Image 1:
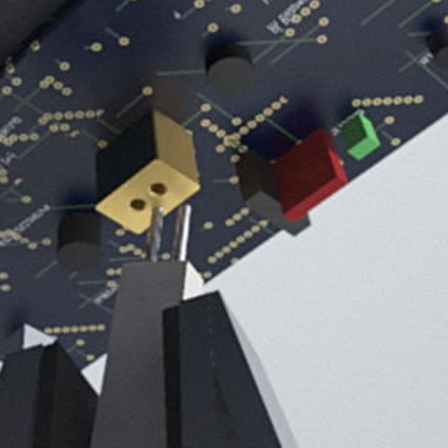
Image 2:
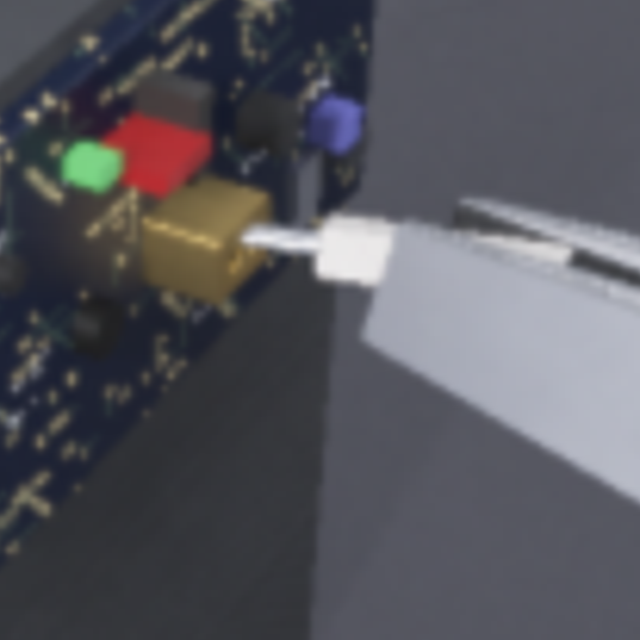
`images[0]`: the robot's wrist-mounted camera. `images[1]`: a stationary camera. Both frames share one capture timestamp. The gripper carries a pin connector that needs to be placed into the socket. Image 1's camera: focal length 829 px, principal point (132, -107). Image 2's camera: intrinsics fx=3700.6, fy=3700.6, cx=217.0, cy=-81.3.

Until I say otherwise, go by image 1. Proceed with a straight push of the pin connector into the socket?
No. Tilt the pin connector's rear end 13° right and 12° closer to the camera, pivoting on its tip. Twist it 22° counterclockwise, as seen from its rear end. Move the pin connector 2.7 mm left and 1.3 mm closer to the camera. Then slide it straight in.
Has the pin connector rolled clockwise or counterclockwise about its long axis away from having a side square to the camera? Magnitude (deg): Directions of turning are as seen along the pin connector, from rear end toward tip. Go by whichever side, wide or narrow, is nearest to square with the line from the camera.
27° counterclockwise
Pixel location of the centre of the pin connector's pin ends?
(171, 208)
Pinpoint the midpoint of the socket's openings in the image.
(147, 197)
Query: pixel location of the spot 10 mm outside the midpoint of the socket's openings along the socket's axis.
(153, 272)
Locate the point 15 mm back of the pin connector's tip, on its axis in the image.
(153, 342)
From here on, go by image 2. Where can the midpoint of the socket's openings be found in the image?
(244, 250)
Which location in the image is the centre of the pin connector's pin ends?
(248, 234)
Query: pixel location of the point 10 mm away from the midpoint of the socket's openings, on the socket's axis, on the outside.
(337, 280)
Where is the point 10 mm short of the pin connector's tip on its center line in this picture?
(351, 248)
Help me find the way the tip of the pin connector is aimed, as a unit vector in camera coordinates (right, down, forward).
[-0.98, -0.12, 0.13]
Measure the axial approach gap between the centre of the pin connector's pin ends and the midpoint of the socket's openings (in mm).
0.9
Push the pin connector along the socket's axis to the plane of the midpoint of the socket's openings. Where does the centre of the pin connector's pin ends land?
(240, 232)
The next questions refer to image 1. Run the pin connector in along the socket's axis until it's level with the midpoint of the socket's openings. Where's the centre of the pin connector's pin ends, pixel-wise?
(170, 202)
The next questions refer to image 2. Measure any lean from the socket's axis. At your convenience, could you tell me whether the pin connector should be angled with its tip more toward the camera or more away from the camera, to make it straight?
Away
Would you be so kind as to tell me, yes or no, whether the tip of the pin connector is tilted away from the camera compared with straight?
No
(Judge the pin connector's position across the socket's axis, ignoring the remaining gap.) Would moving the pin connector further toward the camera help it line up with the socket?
No
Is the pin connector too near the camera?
Yes
